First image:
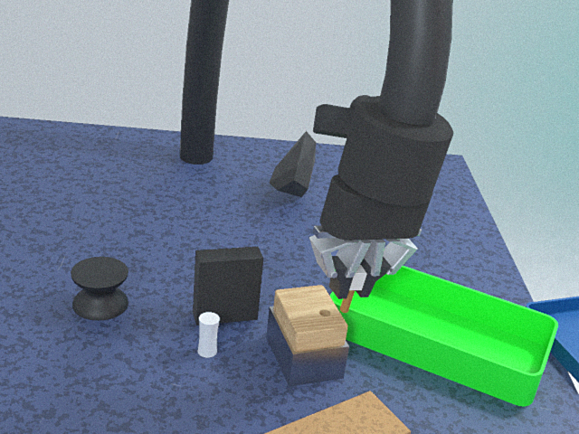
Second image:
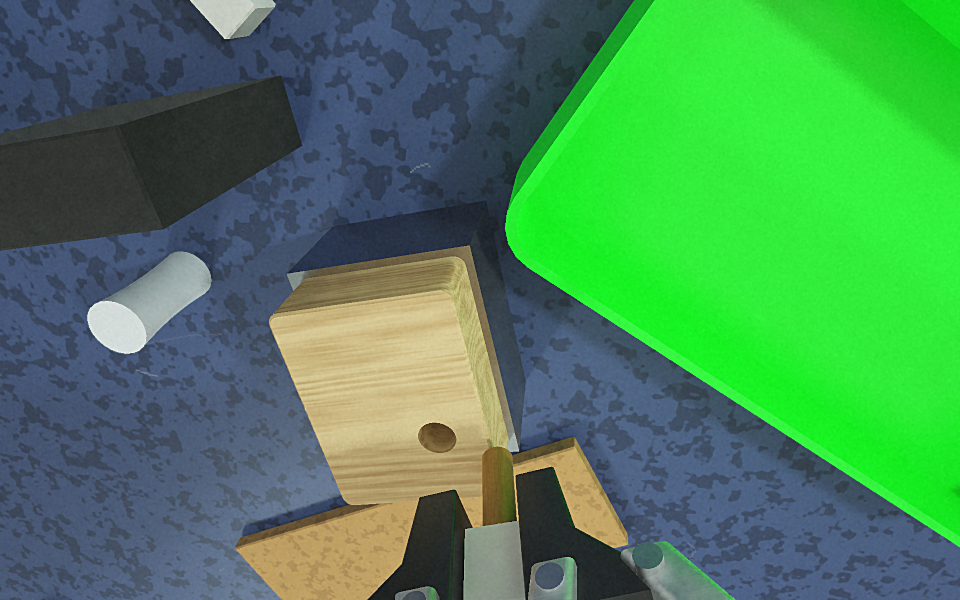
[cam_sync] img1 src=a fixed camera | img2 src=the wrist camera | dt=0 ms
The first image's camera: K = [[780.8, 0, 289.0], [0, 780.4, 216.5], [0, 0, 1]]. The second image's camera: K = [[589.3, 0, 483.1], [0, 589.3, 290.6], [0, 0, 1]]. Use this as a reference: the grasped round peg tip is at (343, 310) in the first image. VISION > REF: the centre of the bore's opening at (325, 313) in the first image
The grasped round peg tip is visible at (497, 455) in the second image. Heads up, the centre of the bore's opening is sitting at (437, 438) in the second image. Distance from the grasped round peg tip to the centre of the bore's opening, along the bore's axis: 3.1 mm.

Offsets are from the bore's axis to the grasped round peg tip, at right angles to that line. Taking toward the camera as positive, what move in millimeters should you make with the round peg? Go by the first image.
2.7 mm
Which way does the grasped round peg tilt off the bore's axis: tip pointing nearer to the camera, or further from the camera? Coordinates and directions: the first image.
Nearer
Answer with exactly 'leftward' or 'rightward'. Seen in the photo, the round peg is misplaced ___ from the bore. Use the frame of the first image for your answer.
rightward
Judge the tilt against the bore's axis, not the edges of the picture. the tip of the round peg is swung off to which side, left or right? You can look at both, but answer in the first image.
left
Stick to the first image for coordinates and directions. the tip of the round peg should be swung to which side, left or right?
right
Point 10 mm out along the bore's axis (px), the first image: (326, 302)
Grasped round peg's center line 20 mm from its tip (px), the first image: (350, 290)
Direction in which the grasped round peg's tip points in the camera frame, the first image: [-0.22, 0.85, 0.47]
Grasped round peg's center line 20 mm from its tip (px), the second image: (499, 526)
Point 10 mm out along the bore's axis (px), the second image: (428, 468)
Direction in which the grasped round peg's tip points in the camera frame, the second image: [-0.01, -0.46, 0.89]
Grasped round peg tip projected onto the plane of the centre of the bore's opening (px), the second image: (498, 446)
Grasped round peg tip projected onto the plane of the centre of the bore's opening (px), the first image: (343, 314)
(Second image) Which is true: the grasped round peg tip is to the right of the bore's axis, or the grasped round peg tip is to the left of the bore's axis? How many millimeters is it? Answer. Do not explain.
14.5 mm right
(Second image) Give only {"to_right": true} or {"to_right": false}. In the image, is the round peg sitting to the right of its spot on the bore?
{"to_right": true}
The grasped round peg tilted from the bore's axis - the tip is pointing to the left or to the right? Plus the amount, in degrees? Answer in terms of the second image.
7° left
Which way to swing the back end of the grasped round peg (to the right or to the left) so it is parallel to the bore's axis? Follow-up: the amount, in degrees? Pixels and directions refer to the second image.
7° left
